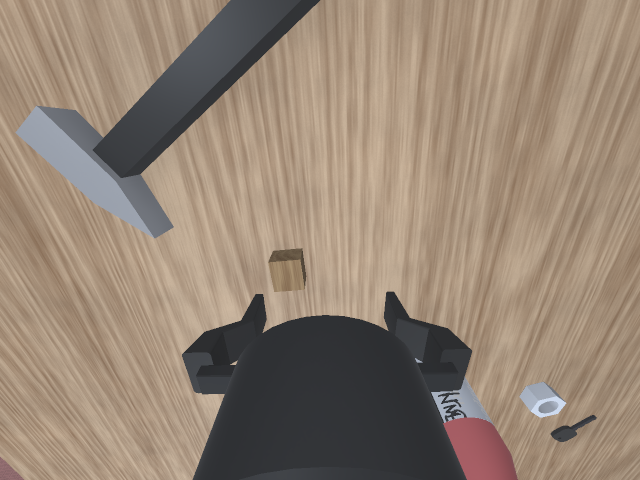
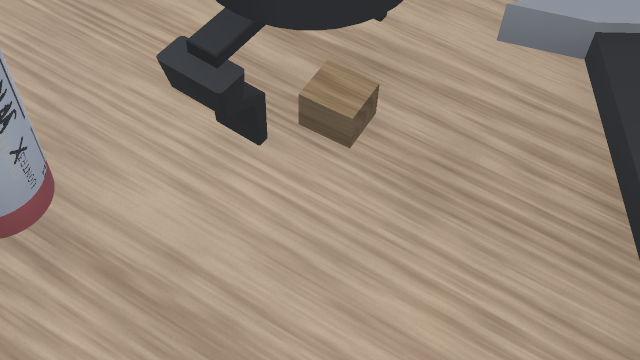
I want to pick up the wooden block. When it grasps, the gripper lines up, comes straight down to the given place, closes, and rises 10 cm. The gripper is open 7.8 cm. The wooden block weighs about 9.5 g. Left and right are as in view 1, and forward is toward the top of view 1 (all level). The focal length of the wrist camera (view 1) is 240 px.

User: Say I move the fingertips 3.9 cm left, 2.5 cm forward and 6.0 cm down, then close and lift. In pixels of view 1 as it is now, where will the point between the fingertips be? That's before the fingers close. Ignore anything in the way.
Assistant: (277, 236)

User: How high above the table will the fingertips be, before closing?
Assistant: 0.3 cm

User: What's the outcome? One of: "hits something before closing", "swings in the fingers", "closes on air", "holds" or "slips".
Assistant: closes on air

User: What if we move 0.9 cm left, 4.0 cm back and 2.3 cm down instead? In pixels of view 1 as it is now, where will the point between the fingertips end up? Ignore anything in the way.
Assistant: (312, 328)

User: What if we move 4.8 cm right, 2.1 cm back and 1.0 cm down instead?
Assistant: (390, 321)

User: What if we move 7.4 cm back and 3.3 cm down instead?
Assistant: (323, 349)

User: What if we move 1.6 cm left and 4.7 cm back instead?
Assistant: (302, 358)
